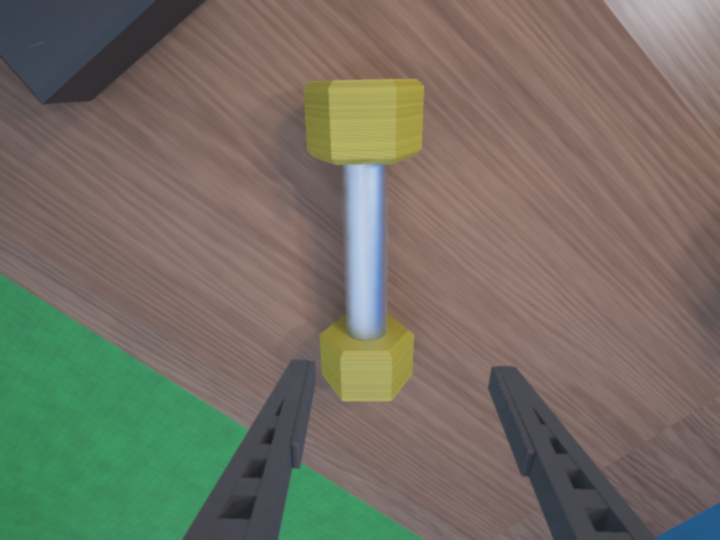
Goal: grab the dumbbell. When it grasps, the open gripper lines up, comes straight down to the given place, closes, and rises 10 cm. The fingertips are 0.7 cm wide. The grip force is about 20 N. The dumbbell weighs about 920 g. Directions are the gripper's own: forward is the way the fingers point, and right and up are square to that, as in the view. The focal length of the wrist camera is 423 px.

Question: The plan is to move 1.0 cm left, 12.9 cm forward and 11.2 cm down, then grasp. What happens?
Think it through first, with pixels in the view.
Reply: Open fingertips: (327, 387) and (396, 389)
Their height above the table: 2.1 cm
Way in: clear.
Between the pads: nothing. They close 0.7 cm to the side of it.
Answer: The fingers miss it, and close on air.
